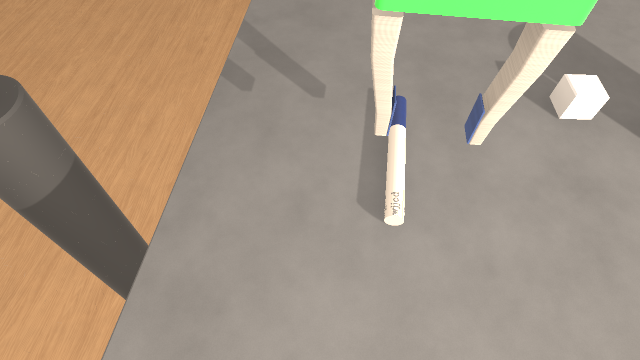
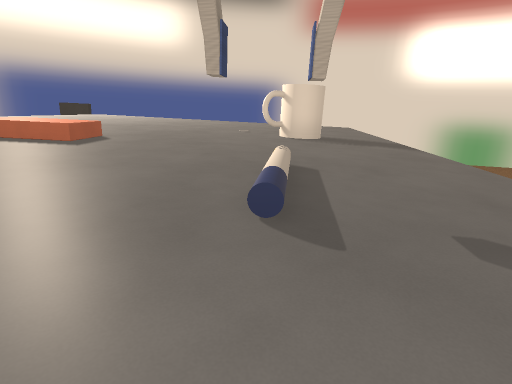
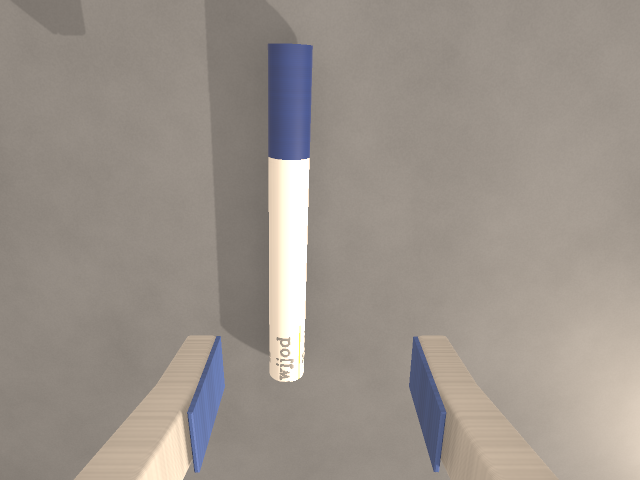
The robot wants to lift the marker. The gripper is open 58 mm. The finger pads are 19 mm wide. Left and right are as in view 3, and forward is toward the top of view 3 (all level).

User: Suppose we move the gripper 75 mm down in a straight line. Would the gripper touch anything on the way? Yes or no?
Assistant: Yes
